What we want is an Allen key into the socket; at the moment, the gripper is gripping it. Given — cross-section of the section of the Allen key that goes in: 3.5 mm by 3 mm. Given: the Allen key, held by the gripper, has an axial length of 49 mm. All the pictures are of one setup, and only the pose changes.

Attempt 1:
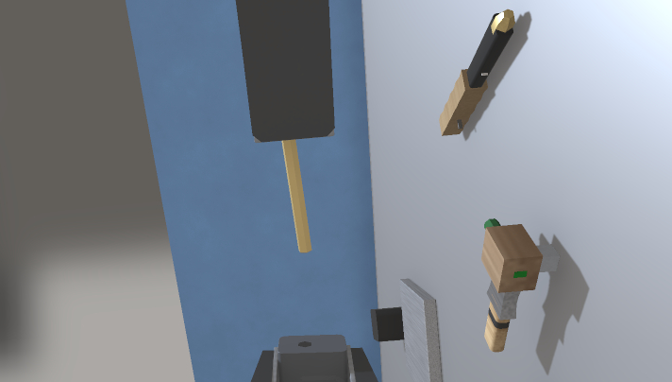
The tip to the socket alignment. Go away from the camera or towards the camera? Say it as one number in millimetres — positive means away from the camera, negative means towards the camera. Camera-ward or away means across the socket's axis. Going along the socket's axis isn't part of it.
+1.0

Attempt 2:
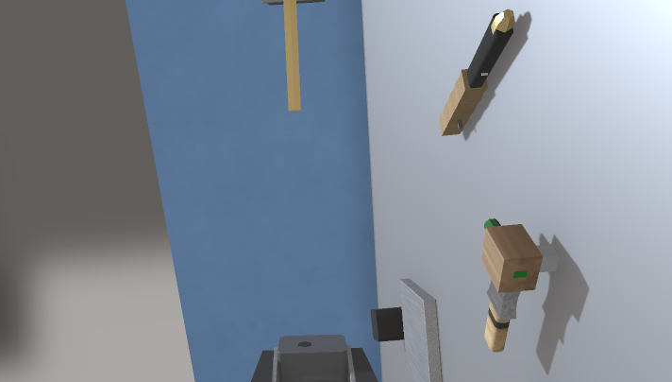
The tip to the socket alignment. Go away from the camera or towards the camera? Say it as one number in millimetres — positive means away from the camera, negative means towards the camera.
0.0

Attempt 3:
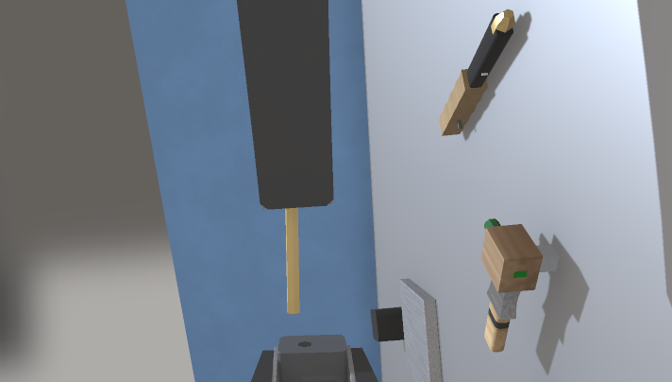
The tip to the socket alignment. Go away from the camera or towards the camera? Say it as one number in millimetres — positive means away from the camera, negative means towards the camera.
-0.3

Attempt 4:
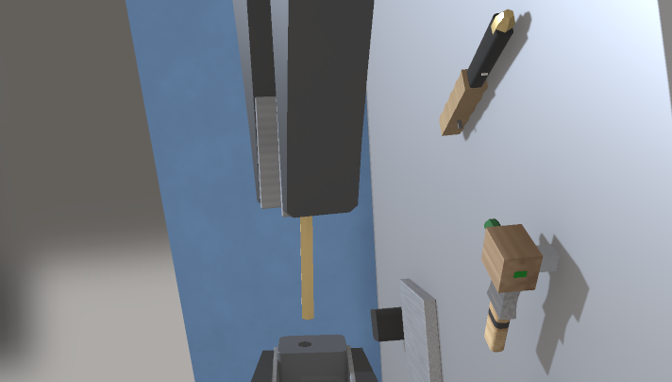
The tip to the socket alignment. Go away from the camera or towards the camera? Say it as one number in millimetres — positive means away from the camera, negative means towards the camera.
-0.2

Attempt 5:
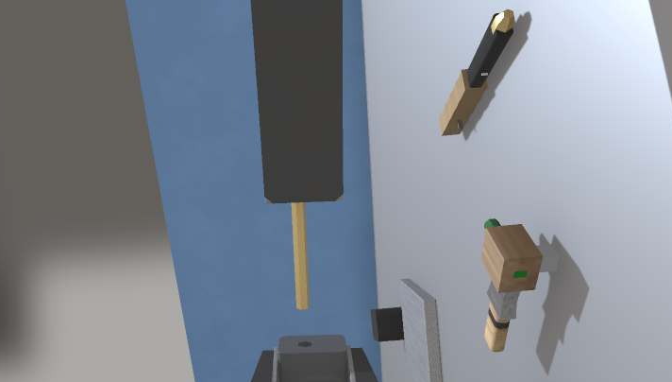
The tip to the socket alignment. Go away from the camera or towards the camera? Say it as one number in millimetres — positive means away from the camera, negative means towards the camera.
0.0

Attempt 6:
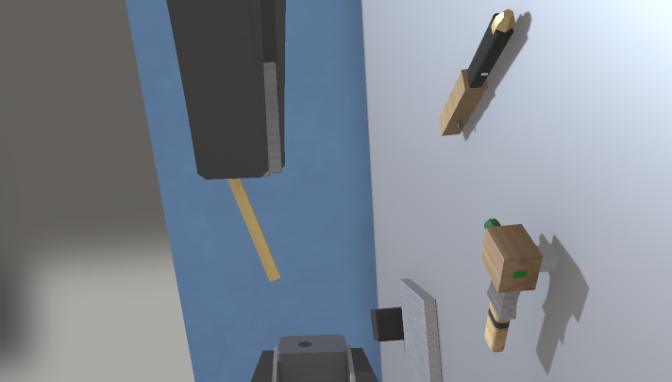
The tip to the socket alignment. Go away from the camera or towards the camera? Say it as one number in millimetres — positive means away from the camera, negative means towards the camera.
-2.2

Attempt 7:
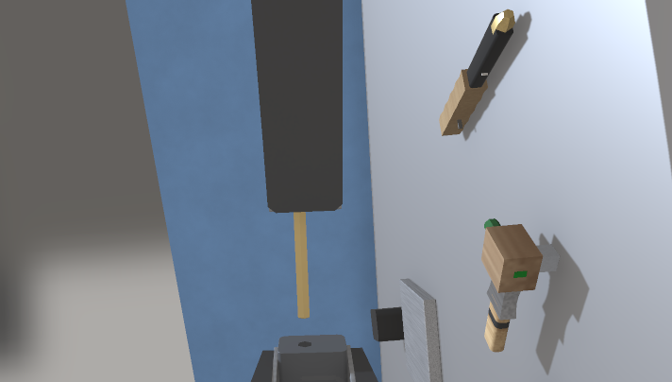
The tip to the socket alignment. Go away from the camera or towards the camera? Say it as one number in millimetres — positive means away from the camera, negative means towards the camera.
0.0

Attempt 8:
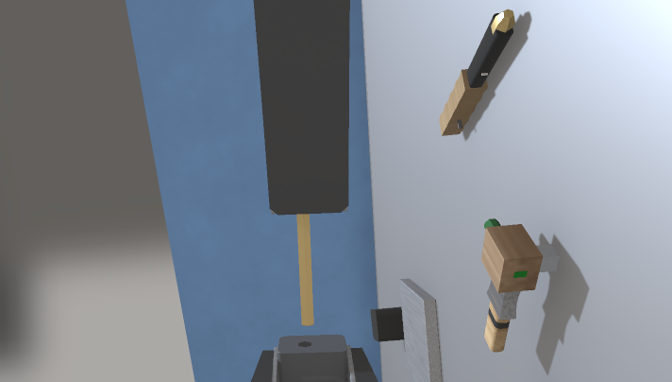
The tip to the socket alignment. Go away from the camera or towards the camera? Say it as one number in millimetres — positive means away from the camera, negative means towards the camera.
+6.5
